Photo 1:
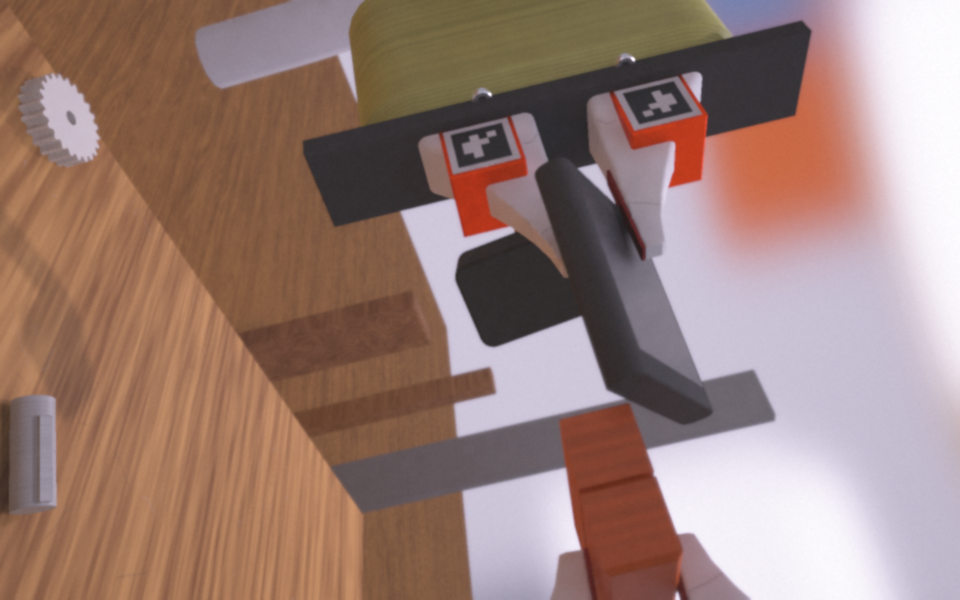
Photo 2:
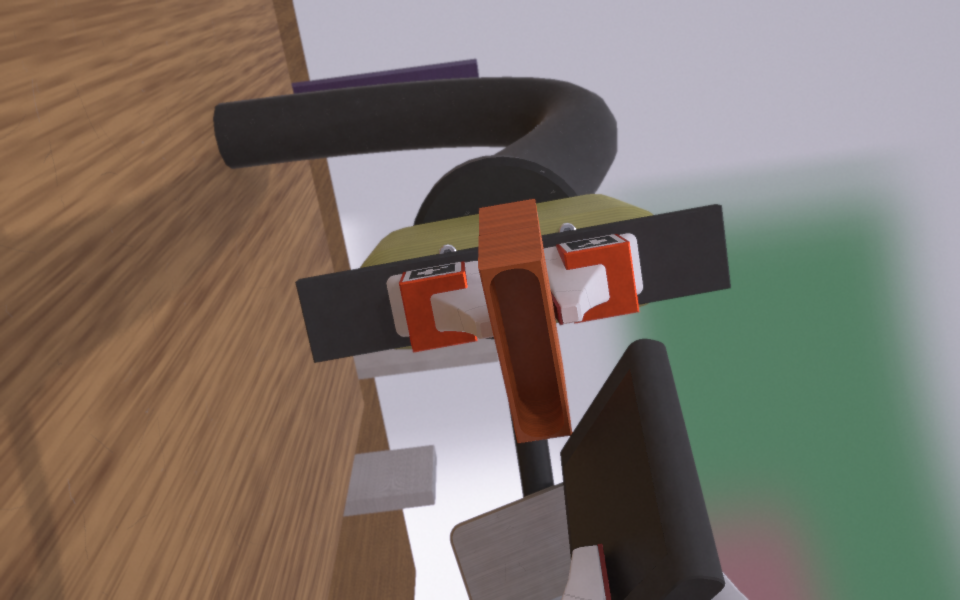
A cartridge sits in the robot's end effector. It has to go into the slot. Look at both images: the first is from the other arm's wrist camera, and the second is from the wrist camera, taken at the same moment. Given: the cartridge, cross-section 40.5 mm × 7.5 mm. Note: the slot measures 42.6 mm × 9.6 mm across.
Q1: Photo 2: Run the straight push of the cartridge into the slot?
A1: No. Tilt the cartridge's back end 11° toward the viewer, pivoting on its leading end. Twist it 28° anticlockwise, as seen from its back end. Move the cartridge 14.6 mm to the left and 10.5 mm toward the viewer. Then guide it straight in.
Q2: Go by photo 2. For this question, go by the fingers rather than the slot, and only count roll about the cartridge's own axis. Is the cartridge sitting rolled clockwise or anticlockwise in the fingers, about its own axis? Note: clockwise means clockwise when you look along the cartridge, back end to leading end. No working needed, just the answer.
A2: Clockwise
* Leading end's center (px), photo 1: [665, 402]
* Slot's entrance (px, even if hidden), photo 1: [597, 470]
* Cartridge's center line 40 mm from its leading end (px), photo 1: [599, 226]
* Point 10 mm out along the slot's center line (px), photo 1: [583, 424]
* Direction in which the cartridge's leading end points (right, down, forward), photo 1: [0.23, 0.85, -0.47]
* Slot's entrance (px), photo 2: [529, 358]
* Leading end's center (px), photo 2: [608, 404]
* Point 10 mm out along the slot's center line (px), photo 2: [531, 390]
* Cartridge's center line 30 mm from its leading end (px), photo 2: [631, 541]
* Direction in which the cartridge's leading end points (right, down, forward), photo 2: [-0.02, -0.69, 0.72]
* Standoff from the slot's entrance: 4.6 mm
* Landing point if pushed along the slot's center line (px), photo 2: [605, 389]
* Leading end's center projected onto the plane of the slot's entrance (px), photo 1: [674, 424]
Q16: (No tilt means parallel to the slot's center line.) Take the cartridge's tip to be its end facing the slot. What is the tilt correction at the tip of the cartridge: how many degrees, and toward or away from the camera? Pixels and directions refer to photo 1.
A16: 11° toward the camera
